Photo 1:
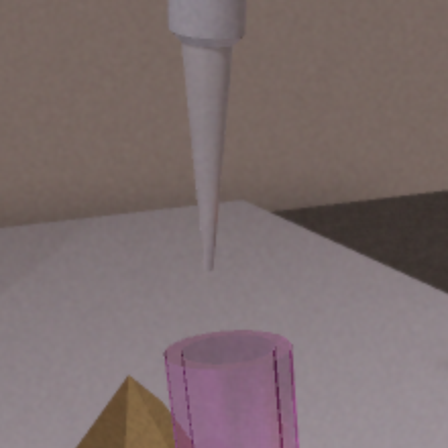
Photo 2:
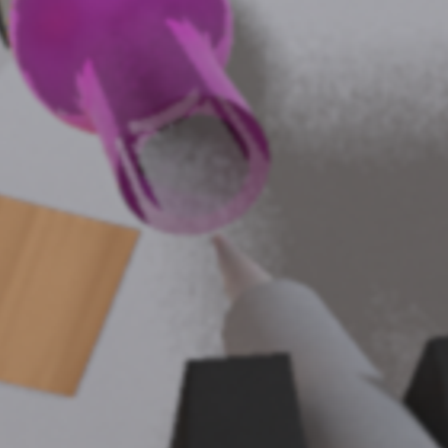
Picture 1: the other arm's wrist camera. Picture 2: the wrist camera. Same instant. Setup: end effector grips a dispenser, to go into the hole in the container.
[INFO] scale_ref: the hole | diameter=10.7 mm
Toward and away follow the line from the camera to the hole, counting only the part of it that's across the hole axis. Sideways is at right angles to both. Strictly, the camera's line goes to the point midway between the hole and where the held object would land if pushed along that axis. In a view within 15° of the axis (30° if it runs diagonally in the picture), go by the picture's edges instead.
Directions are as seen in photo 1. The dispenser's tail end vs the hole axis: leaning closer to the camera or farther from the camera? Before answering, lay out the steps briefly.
If it were straight, the dispenser would be seen about 76° from end-on
It's seen about 67° from end-on
Its tail end leans 76 - 67 = 9° closer to the camera, so its tip points farther from the camera
So: Closer

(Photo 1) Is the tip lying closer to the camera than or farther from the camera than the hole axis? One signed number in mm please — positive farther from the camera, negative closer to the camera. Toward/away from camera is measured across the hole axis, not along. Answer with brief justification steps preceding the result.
Photo 1: tip at (208, 269), hole at (228, 348)
Photo 2: tip at (218, 239), hole at (194, 166)
Let g be the gap along the axis, d the offset away from photo 1's camera, and s the offset to the right in photo 1
s ≈ -1.3 mm
In photo 1 it looks 9.1 mm out along the axis: 0.95 g + 0.3 d = 9.1
In photo 2 it looks -1.2 mm across the axis (right is positive): -0.61 d - 0.79 s = -1.2
Solving: g = 8.4 mm, d = 3.7 mm
So: 3.7

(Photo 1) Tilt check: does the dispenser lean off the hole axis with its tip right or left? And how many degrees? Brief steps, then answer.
Tip at (208, 269)
20 mm back along its center line: (207, 90)
If it were straight, that would be at (189, 84)
The difference has a component of 17.3 px right
At about 9.57 px/mm, that's 17.3 / 9.57 = 1.8 mm
Its tail end leans asin(1.8 / 20) = 5° that way, so its tip points left
So: Left, 5 degrees
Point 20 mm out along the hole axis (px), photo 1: (211, 170)
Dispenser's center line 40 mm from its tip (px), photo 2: (318, 398)
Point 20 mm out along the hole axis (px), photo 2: (242, 257)
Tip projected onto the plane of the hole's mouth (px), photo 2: (199, 202)
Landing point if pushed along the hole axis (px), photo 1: (215, 340)
